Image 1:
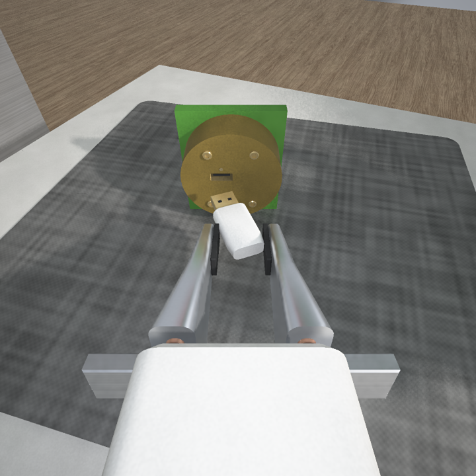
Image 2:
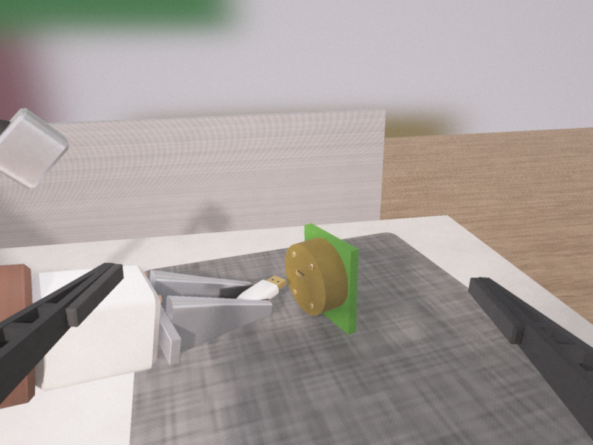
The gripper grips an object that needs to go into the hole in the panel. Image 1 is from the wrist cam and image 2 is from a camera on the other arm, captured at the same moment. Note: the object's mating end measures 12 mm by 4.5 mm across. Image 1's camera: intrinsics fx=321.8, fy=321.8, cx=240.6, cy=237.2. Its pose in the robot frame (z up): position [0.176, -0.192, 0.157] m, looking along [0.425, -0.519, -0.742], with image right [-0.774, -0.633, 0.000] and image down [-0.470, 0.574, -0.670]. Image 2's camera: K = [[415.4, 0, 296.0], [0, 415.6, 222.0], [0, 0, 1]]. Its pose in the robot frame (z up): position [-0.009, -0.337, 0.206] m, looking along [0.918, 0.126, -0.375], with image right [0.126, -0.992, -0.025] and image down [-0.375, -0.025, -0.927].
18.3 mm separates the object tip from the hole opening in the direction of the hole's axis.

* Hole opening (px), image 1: (221, 177)
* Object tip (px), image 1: (221, 196)
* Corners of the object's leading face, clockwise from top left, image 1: (210, 196), (232, 190), (232, 197), (210, 202)
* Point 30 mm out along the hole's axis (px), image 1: (219, 213)
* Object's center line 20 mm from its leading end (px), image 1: (234, 222)
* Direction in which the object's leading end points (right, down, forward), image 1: [-0.35, -0.70, 0.62]
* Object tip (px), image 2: (280, 279)
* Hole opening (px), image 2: (299, 274)
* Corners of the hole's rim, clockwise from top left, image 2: (295, 268), (304, 274), (304, 280), (295, 274)
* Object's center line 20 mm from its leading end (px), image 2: (263, 291)
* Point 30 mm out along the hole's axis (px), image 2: (266, 285)
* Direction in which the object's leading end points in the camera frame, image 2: [0.60, -0.32, 0.73]
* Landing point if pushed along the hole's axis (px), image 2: (300, 273)
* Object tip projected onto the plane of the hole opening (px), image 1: (222, 175)
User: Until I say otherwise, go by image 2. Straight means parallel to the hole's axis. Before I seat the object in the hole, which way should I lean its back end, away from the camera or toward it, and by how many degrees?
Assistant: Away from the camera, by 17 degrees.
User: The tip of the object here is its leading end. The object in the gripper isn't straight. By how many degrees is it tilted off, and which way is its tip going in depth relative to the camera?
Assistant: 17°, tip away from the camera
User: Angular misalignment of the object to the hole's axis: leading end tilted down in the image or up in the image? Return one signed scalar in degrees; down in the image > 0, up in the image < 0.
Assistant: -12
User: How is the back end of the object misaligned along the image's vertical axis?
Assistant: Tilted down
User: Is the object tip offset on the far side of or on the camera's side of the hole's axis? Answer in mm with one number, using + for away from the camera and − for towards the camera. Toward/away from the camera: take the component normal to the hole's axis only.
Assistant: -1.4
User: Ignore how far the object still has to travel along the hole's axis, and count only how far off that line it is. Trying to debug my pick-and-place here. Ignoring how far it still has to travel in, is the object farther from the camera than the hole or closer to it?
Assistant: Closer
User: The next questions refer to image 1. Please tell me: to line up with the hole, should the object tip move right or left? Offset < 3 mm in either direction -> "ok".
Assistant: ok
